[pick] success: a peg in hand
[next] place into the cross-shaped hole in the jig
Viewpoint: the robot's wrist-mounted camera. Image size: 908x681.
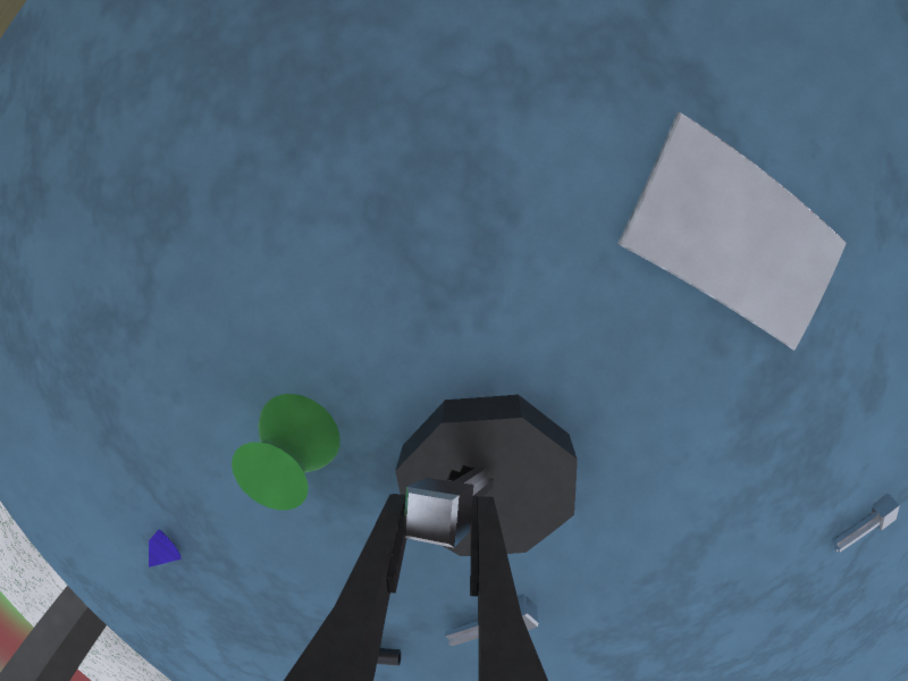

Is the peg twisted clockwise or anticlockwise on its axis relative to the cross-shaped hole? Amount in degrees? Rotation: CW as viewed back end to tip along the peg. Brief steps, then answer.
Across its tip, its midline runs from (478, 494) to (481, 467)
Matched to the cross-shaped hole, that would run from (475, 493) to (485, 468)
So it's rolled about 17° anticlockwise
Answer: 17° anticlockwise

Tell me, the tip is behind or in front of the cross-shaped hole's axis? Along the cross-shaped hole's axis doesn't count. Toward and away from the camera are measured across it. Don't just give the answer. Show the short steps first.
Tip at (480, 481), cross-shaped hole at (464, 479)
Gap along the axis ≈ 2.1 mm
Pushed straight in, it lands at (480, 477)
Its miss has a component of 3.0 px toward the viewer
Scale that way ≈ 2.59 px/mm
Offset = 3.0 / 2.59 = 1.2 mm
Answer: In front

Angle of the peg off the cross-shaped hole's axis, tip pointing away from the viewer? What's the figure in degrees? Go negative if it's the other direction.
26

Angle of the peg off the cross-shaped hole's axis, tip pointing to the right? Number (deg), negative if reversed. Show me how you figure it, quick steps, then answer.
Tip at (480, 481)
30 mm back along its center line: (448, 504)
If it were straight, that would be at (479, 554)
The difference has a component of 32.4 px to the left
At about 4.2 px/mm, that's 32.4 / 4.2 = 7.7 mm
Its back end leans asin(7.7 / 30) = 15° that way, so its tip points to the right
Answer: 15
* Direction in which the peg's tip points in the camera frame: [0.30, 0.12, 0.95]
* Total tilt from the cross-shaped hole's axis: 30°
